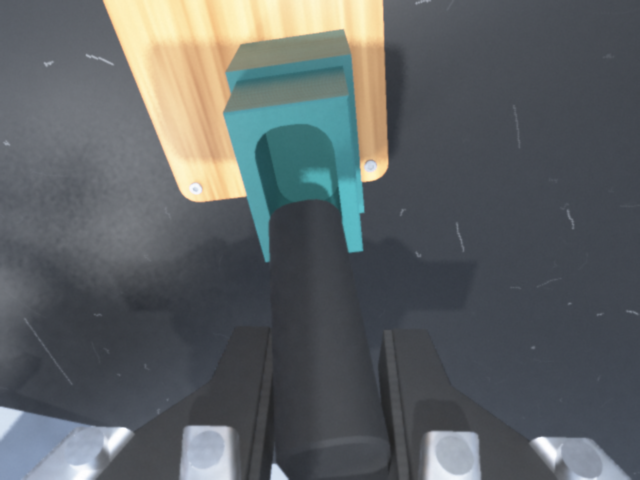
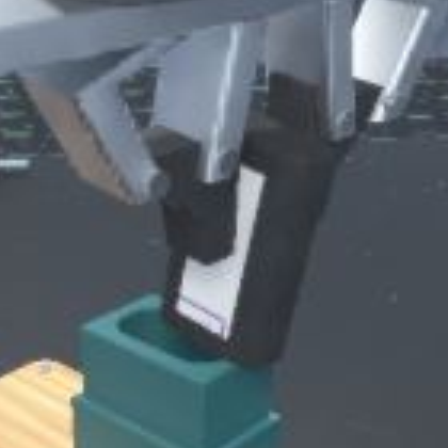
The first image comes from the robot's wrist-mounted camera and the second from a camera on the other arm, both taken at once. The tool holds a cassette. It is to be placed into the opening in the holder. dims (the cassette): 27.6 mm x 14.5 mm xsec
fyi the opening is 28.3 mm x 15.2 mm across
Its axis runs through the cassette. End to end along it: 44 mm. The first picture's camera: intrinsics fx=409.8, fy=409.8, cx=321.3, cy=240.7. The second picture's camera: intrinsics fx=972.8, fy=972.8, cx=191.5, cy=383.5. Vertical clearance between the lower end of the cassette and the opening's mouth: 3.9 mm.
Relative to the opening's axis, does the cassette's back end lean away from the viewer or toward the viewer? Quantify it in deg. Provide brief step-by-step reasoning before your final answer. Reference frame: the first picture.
If it were straight, the cassette would be seen about 39° from end-on
It's seen about 47° from end-on
Its back end leans 47 - 39 = 8° away from the viewer, so its tip points toward the viewer
So: 8° away

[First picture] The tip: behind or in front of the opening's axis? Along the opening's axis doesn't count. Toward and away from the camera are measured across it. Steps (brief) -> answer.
The first picture: tip at (311, 247), opening at (301, 191)
The second picture: tip at (219, 335), opening at (176, 334)
Let g be the gap along the axis, d the offset away from the first picture's camera, and s the offset to the right in the first picture
s ≈ 2.2 mm
In the first picture it looks 11.8 mm out along the axis: 0.52 g + 0.85 d - 0.02 s = 11.8
In the second picture it looks -0.1 mm out along the axis: 0.88 g - 0.37 d + 0.29 s = -0.1
Solving: g = 4.0 mm, d = 11.5 mm
So: behind

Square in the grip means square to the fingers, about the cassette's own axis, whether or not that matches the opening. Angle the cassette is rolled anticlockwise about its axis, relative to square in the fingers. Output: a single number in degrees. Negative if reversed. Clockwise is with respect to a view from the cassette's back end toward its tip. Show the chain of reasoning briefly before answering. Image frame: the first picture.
Across its tip, its midline runs from (280, 253) to (342, 242)
Square in the fingers, that would run from (279, 250) to (342, 245)
So it's rolled about 8° anticlockwise
So: 8
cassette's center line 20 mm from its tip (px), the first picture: (321, 329)
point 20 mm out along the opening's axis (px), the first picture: (299, 256)
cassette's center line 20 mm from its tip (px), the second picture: (239, 247)
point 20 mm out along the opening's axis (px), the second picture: (177, 247)
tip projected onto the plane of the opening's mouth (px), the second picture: (218, 352)
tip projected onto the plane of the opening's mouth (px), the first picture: (311, 236)
